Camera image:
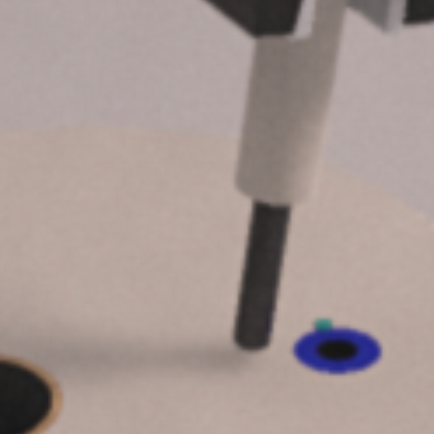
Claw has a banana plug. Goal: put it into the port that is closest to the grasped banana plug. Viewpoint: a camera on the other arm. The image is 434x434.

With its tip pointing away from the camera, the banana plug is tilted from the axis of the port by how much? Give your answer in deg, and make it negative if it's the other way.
-4

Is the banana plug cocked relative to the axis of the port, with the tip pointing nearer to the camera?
Yes

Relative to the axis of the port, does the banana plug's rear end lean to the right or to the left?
Right

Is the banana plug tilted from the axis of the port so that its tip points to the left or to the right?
Left

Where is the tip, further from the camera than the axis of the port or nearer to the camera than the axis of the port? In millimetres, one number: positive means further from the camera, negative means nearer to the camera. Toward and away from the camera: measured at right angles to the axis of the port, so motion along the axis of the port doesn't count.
-1.5

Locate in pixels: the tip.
[250, 345]

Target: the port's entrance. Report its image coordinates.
[337, 350]

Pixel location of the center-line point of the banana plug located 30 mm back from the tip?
[292, 75]

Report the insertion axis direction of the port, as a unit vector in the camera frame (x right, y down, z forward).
[0.03, 0.84, 0.54]

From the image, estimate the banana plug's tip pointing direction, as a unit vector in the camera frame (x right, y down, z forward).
[-0.11, 0.86, 0.49]

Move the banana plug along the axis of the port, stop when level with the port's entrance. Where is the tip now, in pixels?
[250, 357]
